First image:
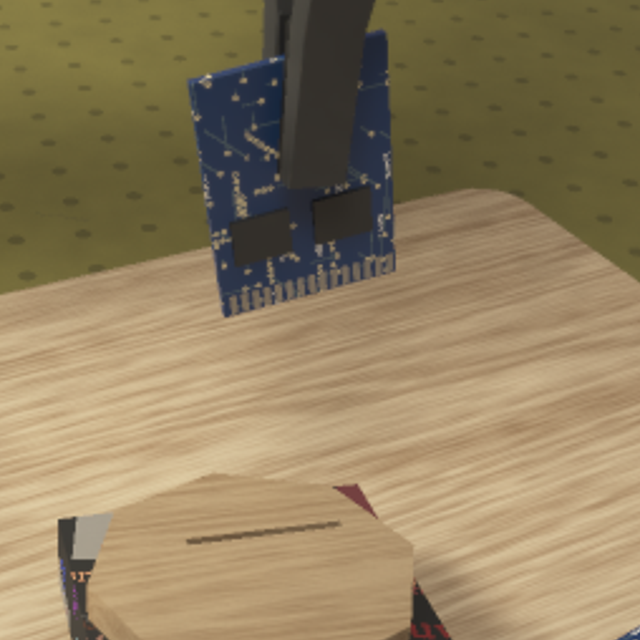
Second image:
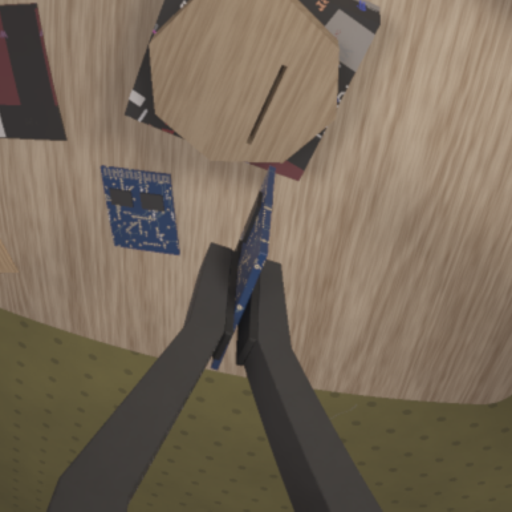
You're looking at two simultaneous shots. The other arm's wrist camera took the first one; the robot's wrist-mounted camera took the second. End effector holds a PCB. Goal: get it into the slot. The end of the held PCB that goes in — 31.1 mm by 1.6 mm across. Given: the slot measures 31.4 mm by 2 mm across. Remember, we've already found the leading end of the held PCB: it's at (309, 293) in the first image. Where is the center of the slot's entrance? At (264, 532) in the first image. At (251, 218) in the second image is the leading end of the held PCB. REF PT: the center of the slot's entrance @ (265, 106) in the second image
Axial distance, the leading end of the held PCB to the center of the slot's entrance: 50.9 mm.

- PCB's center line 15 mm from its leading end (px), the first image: (301, 216)
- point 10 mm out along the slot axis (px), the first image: (267, 490)
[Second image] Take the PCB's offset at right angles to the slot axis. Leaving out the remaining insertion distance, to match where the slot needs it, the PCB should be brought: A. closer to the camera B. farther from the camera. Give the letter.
A
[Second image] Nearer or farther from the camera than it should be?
farther
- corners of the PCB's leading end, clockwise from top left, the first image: (221, 314), (392, 267), (395, 271), (224, 319)
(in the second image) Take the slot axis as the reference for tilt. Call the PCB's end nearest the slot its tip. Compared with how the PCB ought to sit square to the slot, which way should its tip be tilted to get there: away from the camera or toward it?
Toward it
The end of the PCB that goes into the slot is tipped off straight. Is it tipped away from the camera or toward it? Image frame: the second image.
away
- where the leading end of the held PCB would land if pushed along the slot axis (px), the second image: (260, 118)
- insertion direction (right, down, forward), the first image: [-0.01, 0.81, 0.59]
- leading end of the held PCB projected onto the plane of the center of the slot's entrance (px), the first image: (288, 530)
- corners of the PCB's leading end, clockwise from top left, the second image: (269, 165), (275, 167), (234, 266), (228, 264)
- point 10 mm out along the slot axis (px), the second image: (264, 121)
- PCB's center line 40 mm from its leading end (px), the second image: (237, 309)
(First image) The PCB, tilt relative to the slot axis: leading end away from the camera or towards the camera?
away
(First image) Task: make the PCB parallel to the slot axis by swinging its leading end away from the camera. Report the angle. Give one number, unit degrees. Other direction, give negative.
-9
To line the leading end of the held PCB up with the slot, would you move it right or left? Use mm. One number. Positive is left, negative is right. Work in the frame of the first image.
5
